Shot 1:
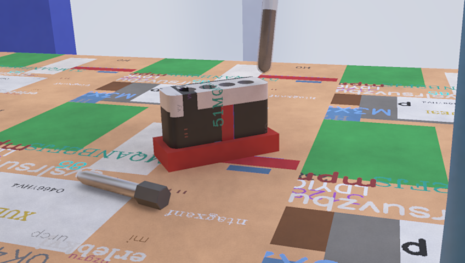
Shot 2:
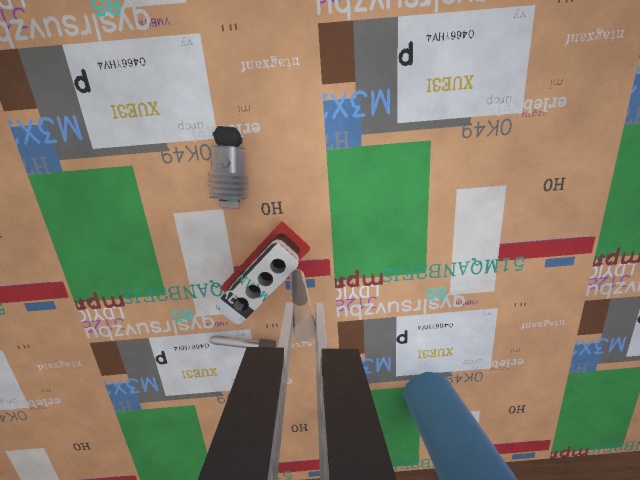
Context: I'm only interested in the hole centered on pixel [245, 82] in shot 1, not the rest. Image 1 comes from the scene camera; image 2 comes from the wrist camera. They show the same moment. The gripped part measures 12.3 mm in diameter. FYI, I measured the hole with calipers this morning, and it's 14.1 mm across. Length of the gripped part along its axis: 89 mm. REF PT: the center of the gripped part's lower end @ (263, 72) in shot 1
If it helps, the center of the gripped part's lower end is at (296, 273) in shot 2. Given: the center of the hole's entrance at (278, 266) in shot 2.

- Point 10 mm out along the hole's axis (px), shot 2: (276, 269)
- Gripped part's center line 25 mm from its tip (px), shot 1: (266, 42)
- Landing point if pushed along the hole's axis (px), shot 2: (297, 270)
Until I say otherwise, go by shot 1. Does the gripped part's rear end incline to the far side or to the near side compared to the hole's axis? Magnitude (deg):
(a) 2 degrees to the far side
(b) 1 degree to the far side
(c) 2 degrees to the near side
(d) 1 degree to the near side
c
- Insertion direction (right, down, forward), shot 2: [-0.02, -0.27, 0.96]
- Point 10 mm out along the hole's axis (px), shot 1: (245, 70)
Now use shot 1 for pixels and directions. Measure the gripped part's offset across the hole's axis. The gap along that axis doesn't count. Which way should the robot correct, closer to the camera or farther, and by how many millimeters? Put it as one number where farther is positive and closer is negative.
+9 mm
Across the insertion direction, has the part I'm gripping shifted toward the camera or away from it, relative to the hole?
It has shifted toward the camera.
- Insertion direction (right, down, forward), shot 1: [0.02, 0.95, 0.33]
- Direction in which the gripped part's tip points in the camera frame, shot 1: [-0.07, 0.93, 0.36]
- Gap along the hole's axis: 10 mm
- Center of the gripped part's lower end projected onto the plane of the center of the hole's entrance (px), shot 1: (263, 84)
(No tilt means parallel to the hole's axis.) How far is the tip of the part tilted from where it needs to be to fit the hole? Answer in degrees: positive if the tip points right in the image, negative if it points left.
-5°
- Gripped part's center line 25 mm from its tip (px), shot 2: (298, 284)
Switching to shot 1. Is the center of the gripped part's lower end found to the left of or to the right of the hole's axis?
Right
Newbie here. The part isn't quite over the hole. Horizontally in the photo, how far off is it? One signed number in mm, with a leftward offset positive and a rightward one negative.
-15 mm
